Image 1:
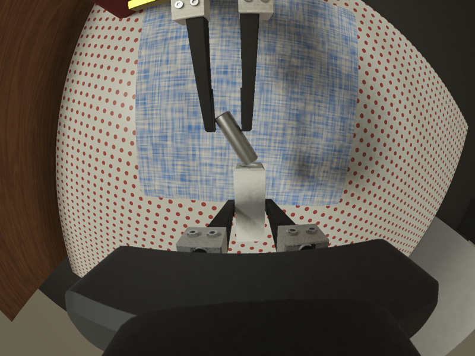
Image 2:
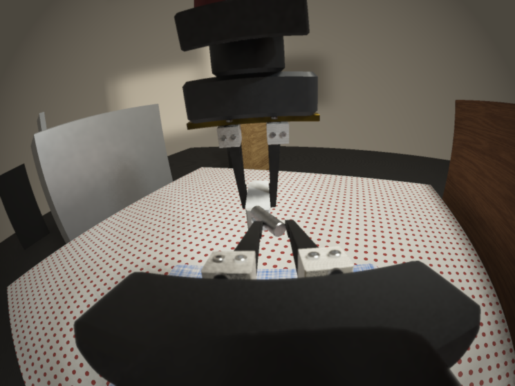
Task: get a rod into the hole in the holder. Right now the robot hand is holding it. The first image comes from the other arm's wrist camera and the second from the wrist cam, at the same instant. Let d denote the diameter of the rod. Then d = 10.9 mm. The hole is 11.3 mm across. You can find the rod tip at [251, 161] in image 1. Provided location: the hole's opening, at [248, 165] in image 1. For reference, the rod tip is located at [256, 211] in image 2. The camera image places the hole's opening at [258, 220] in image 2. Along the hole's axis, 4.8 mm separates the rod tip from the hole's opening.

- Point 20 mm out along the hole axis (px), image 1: [247, 137]
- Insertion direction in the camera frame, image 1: [0.04, 0.96, 0.26]
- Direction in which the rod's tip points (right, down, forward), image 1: [0.53, 0.80, 0.29]
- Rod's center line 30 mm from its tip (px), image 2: [276, 227]
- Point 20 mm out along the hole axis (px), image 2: [258, 234]
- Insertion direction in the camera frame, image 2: [0.01, -0.47, 0.88]
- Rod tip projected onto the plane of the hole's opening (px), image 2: [256, 208]
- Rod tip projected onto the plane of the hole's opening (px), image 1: [251, 168]
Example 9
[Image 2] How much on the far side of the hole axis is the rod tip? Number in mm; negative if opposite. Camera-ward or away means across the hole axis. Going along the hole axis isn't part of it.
-12
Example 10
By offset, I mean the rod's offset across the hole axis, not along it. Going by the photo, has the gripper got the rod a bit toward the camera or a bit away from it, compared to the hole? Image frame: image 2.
A bit toward the camera, 12 mm.
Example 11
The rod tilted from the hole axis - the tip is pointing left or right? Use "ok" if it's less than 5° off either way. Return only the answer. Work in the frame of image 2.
Left
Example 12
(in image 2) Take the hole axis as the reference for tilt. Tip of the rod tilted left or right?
Left
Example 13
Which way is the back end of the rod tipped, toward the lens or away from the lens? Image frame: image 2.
Toward the lens
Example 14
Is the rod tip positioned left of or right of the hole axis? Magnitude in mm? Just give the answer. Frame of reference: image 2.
Left, 2 mm
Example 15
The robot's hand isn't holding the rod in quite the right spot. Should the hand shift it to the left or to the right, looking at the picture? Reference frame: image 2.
It should shift it to the right.
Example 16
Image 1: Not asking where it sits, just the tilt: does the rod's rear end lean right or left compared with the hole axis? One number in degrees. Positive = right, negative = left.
-29
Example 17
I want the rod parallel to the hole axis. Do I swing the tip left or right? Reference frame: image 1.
Left
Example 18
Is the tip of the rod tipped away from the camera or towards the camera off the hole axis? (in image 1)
Away
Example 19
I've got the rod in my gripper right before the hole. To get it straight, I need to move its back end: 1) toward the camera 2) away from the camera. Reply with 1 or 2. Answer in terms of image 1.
2
